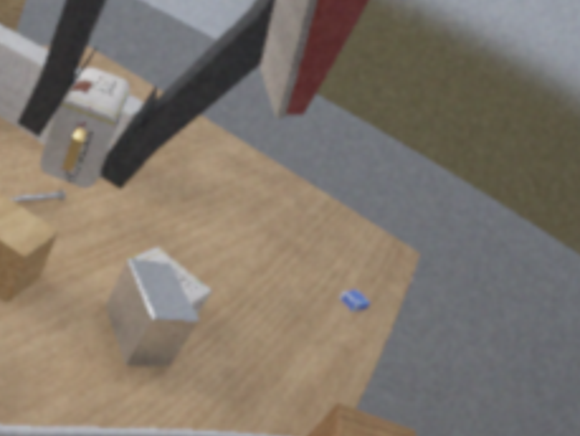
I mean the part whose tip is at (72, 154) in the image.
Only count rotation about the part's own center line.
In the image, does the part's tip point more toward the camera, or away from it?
toward

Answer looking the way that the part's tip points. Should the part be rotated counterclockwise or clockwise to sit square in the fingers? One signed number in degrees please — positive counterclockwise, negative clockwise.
14
